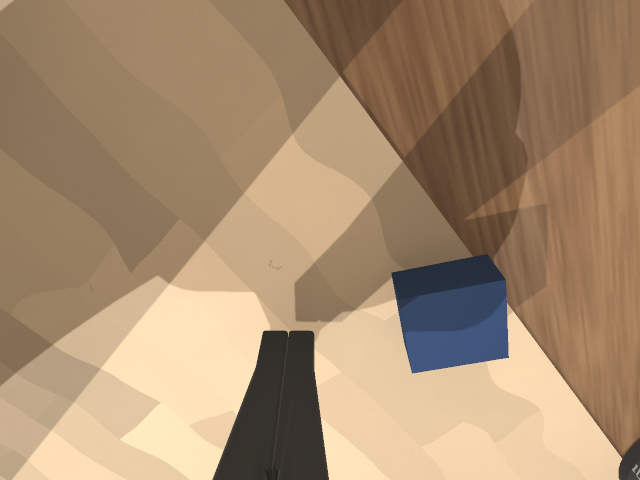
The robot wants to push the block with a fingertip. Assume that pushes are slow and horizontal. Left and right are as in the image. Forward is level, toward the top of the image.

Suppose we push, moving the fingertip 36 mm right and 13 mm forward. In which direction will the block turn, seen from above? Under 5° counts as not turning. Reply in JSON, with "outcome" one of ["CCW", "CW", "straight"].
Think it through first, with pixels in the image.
The push goes from [289, 349] to [414, 316].
In the image, it goes mostly right.
The center of mass is at [449, 314]. Projected to the push's height, it's at [451, 320].
The push's line passes above the center of mass.
Pushing right, above the center of mass, turns it clockwise.
Answer: {"outcome": "CW"}

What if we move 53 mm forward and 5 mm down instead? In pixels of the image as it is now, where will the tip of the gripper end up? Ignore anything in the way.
[283, 176]

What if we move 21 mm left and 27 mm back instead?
[227, 411]
